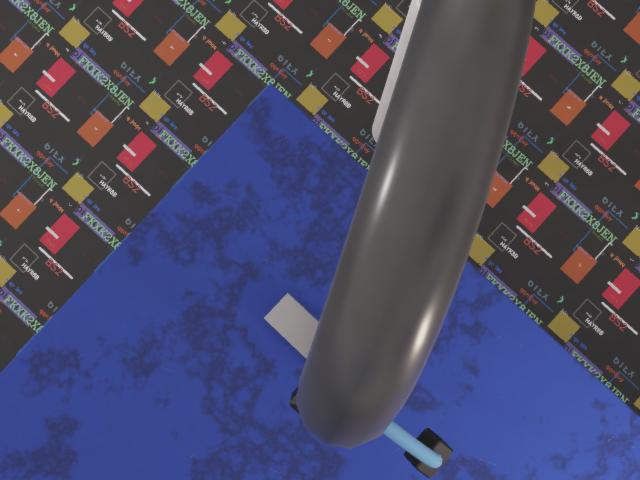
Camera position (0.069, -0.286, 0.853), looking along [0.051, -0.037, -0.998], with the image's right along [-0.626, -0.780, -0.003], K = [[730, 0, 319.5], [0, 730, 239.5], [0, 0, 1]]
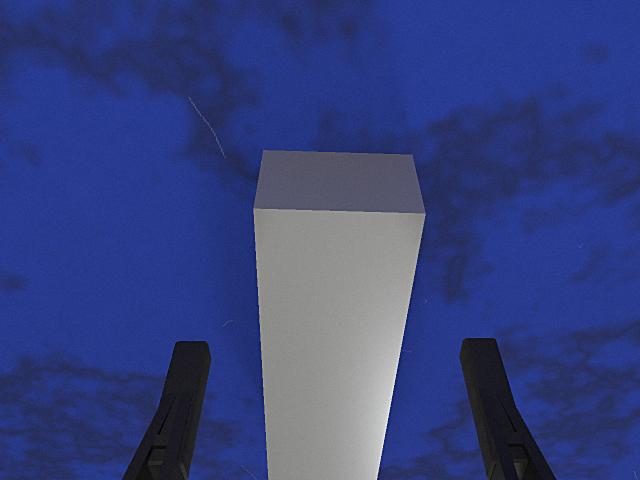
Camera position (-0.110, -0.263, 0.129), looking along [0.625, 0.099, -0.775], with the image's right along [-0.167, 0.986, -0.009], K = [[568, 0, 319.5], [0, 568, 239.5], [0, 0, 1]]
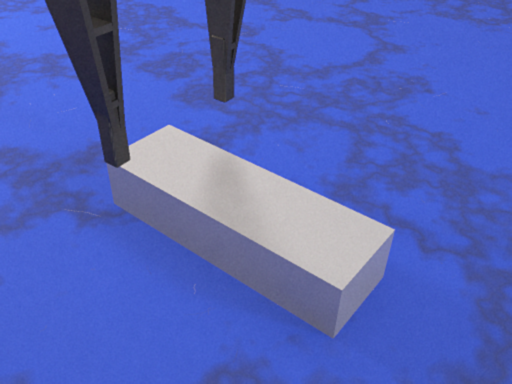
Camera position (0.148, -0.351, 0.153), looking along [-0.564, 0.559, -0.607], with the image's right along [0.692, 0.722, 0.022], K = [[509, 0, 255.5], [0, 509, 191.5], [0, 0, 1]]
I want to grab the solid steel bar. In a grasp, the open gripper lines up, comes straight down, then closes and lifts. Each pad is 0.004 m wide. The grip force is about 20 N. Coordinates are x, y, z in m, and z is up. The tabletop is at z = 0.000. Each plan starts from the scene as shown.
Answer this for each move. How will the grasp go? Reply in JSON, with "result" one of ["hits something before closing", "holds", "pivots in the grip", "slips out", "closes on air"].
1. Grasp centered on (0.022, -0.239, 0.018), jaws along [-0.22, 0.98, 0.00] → {"result": "holds"}
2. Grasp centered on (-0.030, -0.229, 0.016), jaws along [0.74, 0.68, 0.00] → {"result": "slips out"}
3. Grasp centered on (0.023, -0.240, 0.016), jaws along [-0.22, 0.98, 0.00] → {"result": "holds"}
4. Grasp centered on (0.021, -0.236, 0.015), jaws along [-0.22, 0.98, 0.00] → {"result": "holds"}
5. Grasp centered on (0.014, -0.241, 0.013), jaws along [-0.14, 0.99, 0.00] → {"result": "holds"}
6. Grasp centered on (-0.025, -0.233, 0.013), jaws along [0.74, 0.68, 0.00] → {"result": "slips out"}
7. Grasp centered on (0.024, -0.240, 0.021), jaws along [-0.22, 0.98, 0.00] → {"result": "holds"}
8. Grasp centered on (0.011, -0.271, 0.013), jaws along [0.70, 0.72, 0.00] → {"result": "hits something before closing"}
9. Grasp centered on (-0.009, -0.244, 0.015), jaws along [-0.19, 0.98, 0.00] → {"result": "pivots in the grip"}
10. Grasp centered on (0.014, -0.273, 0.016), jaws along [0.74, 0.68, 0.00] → {"result": "hits something before closing"}
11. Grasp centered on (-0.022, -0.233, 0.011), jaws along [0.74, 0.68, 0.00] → {"result": "slips out"}
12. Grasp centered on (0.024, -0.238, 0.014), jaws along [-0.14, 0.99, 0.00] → {"result": "holds"}
